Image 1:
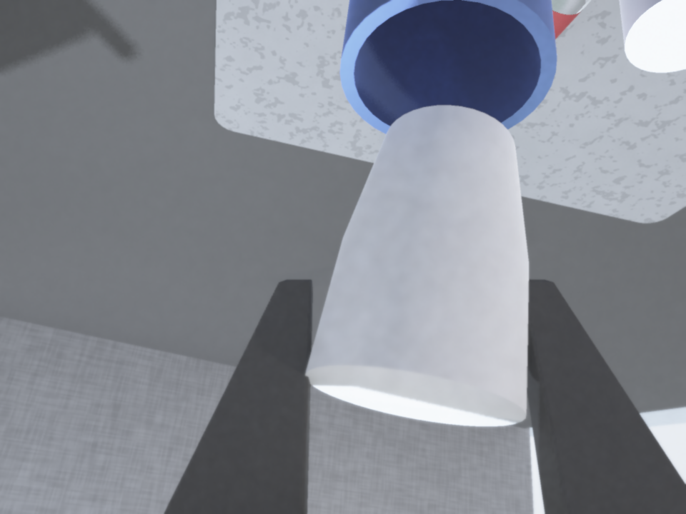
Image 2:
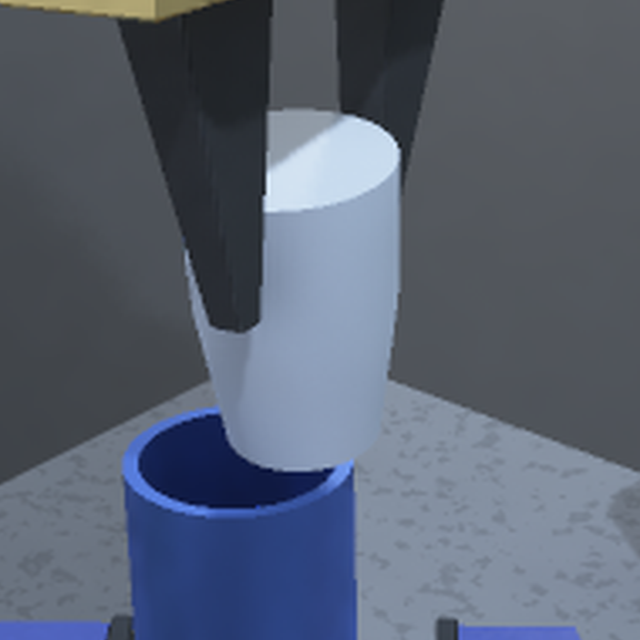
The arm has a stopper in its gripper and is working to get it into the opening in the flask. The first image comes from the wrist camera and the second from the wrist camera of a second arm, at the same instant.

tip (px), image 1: (448, 149)
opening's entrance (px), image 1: (444, 79)
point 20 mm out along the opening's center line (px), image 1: (441, 185)
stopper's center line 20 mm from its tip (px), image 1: (432, 255)
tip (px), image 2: (303, 427)
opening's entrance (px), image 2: (237, 458)
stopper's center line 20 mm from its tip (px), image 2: (295, 303)
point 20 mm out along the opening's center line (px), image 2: (232, 330)
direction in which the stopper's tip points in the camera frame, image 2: [0.07, 0.87, 0.49]
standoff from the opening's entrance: 6 mm
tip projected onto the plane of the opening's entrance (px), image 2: (304, 465)
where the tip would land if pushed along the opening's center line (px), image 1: (448, 121)
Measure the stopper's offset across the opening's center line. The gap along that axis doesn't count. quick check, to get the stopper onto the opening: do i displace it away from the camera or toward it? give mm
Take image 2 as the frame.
away from the camera, 3 mm
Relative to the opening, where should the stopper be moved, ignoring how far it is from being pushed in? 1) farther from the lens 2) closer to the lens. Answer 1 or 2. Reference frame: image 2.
1
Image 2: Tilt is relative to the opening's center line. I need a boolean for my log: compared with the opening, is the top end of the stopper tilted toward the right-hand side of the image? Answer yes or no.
no
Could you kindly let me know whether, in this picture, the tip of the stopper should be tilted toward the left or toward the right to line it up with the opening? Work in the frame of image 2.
The tip should be tilted toward the left.
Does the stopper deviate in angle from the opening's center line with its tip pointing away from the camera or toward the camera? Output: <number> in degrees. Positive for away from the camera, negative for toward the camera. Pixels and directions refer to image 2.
6
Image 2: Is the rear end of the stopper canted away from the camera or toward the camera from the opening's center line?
toward
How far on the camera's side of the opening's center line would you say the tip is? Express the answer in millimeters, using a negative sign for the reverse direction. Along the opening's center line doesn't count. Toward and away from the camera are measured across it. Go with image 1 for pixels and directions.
-10
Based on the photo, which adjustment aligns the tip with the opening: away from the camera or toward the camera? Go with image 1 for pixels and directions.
toward
